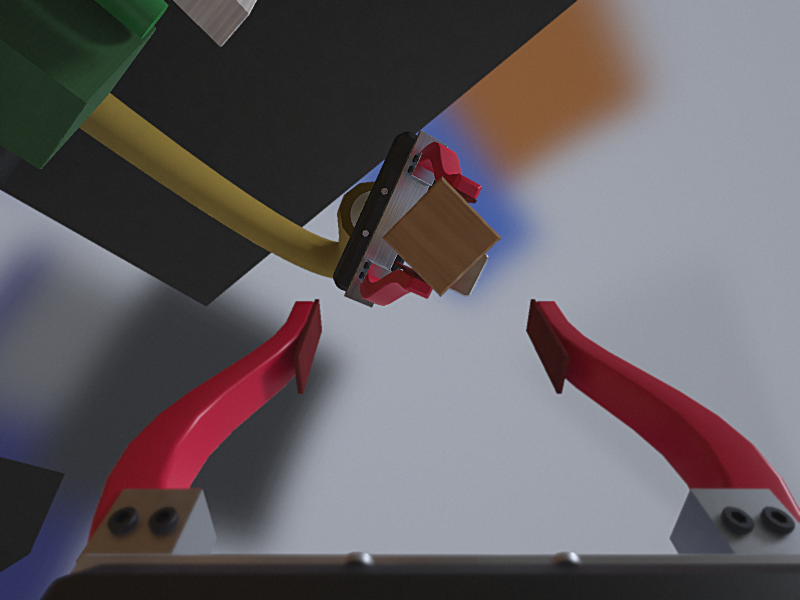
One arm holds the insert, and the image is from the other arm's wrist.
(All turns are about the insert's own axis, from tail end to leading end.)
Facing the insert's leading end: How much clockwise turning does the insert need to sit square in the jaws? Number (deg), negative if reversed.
-20
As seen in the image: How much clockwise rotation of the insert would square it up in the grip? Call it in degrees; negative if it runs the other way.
-20
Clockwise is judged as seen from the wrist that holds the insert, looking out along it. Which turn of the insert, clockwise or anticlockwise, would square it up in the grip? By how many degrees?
clockwise, 20°
